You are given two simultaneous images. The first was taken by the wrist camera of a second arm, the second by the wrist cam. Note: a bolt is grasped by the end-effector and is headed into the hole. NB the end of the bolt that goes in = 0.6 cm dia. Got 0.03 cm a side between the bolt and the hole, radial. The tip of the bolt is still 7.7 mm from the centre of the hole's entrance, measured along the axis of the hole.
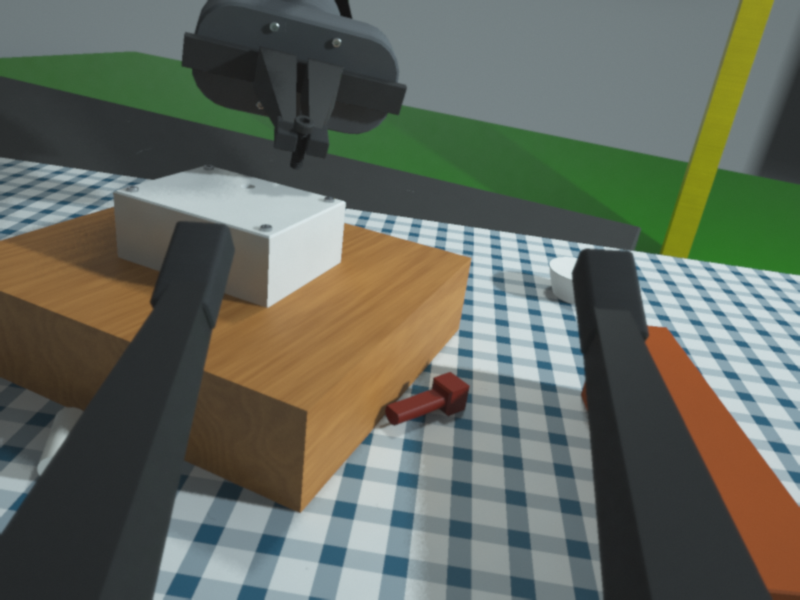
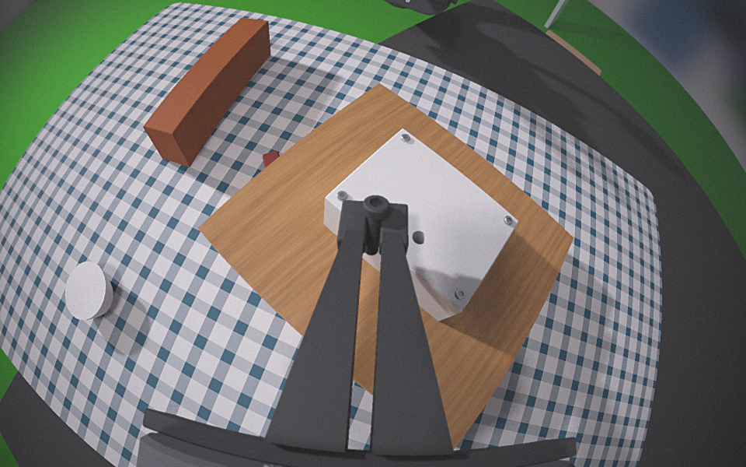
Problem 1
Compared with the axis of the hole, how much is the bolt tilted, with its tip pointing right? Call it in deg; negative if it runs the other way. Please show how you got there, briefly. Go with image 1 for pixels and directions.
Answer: Tip at (295, 166)
20 mm back along its center line: (302, 130)
If it were straight, that would be at (298, 124)
The difference has a component of 4.5 px right
At about 2.18 px/mm, that's 4.5 / 2.18 = 2.1 mm
Its top leans asin(2.1 / 20) = 6° that way, so its tip points left
=> -6

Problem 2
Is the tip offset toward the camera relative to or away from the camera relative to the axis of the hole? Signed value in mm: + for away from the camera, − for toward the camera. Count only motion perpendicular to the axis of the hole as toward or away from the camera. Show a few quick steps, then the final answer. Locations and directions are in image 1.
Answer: Image 1: tip at (295, 166), hole at (248, 186)
Image 2: tip at (371, 250), hole at (419, 237)
Let g be the gap along the axis, d the offset away from image 1's camera, and s the offset to the right in image 1
s ≈ 21.8 mm
In image 1 it looks 10.8 mm out along the axis: 0.95 g + 0.3 d - 0.01 s = 10.8
In image 2 it looks -15.8 mm out along the axis: 0.46 g - 0.75 d - 0.47 s = -15.8
Solving: g = 7.8 mm, d = 12.2 mm
=> +12.2

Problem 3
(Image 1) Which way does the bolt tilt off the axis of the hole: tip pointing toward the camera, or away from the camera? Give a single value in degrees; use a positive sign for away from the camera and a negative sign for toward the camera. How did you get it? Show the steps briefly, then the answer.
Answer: If it were straight, the bolt would be seen about 75° from end-on
It's seen about 55° from end-on
Its top leans 75 - 55 = 20° toward the camera, so its tip points away from the camera
=> +20
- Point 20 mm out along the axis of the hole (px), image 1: (248, 143)
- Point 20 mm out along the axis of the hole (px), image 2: (433, 218)
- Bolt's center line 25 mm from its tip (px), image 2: (376, 203)
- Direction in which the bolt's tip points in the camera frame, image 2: [-0.08, 0.68, 0.73]
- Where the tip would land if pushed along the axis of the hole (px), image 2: (368, 256)
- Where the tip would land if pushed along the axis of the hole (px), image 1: (295, 182)

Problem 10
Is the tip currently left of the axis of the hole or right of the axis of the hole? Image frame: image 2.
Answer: Left

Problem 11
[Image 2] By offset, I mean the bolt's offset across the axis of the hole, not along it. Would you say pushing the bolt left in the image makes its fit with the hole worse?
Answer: Yes
